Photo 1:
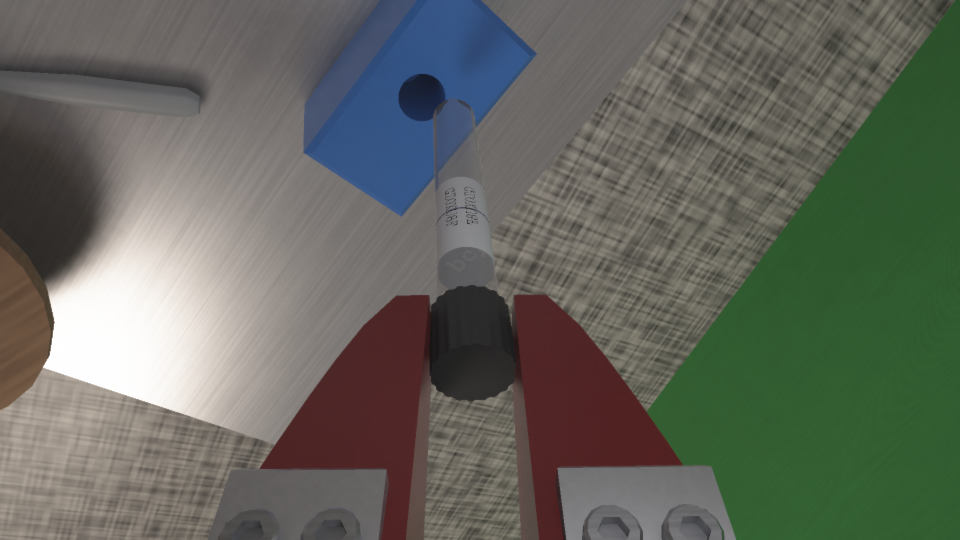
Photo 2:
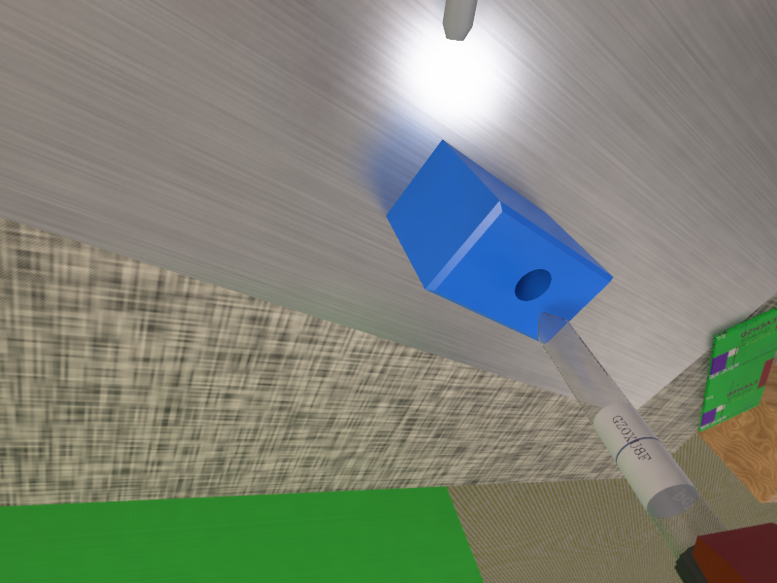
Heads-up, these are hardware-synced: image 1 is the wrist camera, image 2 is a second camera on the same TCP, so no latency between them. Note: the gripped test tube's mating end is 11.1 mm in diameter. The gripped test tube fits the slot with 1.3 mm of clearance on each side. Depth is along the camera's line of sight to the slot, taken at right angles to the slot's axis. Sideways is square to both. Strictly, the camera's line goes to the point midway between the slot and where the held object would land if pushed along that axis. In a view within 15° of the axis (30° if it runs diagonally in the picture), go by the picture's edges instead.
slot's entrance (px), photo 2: x=533, y=285
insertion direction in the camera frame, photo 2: [-0.27, -0.61, 0.75]
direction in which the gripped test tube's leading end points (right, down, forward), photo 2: [-0.11, -0.50, 0.86]
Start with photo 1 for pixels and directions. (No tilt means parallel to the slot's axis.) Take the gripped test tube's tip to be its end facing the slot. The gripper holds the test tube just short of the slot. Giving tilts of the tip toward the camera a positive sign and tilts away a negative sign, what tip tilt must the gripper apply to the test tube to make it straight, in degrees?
-3°
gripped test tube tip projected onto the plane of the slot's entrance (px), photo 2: x=531, y=301
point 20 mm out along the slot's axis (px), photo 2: x=564, y=323
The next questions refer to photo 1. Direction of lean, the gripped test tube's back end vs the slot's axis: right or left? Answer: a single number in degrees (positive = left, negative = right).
12
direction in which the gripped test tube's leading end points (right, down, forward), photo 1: [-0.07, -0.65, 0.76]
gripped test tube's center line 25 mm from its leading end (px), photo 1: x=456, y=146
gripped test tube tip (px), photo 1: x=452, y=102
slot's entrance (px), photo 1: x=422, y=98
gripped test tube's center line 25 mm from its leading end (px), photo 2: x=574, y=361
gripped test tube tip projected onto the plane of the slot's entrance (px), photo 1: x=447, y=94
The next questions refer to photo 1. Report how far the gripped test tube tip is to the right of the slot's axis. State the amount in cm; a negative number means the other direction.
0.67
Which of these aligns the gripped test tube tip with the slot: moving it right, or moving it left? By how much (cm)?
0.67 cm left
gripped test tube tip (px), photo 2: x=542, y=315
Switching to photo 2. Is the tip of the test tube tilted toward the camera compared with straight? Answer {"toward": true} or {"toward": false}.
{"toward": false}
